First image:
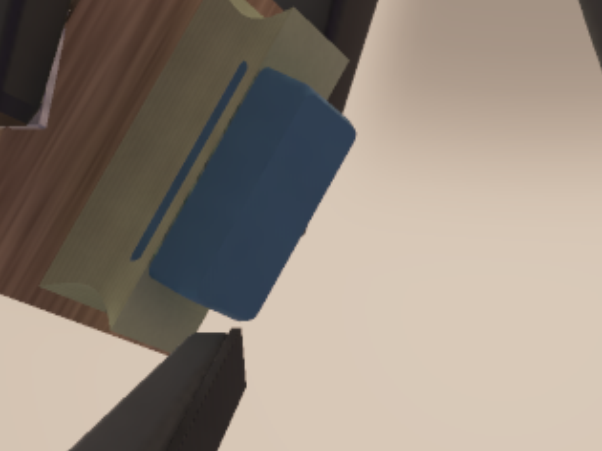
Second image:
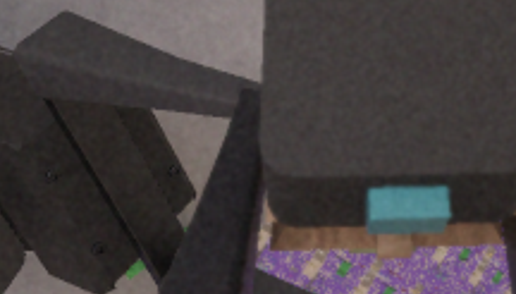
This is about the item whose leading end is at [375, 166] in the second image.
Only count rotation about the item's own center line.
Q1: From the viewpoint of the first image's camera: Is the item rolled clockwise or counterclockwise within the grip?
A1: Clockwise
